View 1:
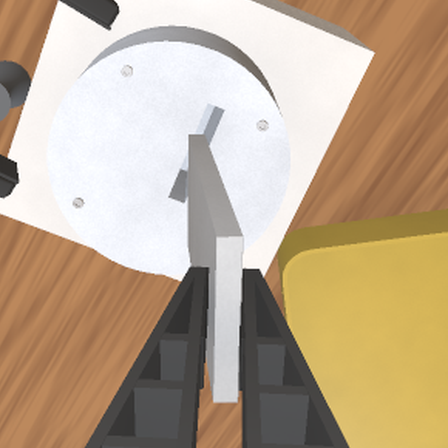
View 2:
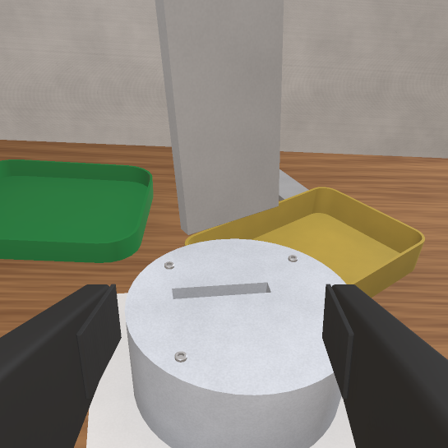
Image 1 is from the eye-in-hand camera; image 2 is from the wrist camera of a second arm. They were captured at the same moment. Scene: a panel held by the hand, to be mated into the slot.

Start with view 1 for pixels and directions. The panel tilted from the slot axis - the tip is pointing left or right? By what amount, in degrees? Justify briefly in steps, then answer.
Tip at (195,190)
50 mm back along its center line: (208,241)
If it were straight, that would be at (193,251)
The difference has a component of 14.3 px right
At about 3.67 px/mm, that's 14.3 / 3.67 = 3.9 mm
Its rear end leans asin(3.9 / 50) = 4° that way, so its tip points left
Final answer: left, 4°

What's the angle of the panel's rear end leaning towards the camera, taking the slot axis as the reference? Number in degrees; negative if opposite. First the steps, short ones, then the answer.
Tip at (195,190)
50 mm back along its center line: (208,241)
If it were straight, that would be at (193,251)
The difference has a component of 10.4 px closer to the camera
At about 3.36 px/mm, that's 10.4 / 3.36 = 3.1 mm
Its rear end leans asin(3.1 / 50) = 4° that way, so its tip points farther from the camera
Final answer: 4

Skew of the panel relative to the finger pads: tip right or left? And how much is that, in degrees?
left, 7°

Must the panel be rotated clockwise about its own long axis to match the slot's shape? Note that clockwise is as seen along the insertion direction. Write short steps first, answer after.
Across its tip, its midline runs from (187,190) to (204,190)
Matched to the slot, that would run from (188,187) to (203,193)
So it's rolled about 22° counterclockwise
Final answer: yes

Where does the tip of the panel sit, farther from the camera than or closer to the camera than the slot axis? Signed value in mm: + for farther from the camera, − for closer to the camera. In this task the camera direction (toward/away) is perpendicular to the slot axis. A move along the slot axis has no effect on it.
2.8

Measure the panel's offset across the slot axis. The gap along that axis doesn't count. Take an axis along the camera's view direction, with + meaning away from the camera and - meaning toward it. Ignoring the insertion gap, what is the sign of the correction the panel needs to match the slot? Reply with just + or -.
-

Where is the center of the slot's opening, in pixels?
(195,154)

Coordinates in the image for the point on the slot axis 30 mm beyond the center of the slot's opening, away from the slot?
(194,180)

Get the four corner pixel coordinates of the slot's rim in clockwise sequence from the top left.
(207,103), (224,109), (184,203), (168,197)

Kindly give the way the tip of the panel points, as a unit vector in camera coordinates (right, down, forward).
[-0.04, -0.32, 0.95]

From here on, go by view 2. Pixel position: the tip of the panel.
(231,217)

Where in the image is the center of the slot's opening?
(221,290)

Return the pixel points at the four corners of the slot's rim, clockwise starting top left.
(171,288), (267,282), (271,292), (173,299)

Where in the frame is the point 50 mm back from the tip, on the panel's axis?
(225,68)

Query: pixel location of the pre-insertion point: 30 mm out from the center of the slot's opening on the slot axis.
(225,225)

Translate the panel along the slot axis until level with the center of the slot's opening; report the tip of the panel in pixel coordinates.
(227,287)

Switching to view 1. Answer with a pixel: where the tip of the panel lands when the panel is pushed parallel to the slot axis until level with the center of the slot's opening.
(197,161)

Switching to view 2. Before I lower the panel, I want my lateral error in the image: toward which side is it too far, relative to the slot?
The right.

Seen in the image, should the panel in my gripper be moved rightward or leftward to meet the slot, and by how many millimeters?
Leftward, 2.1 mm
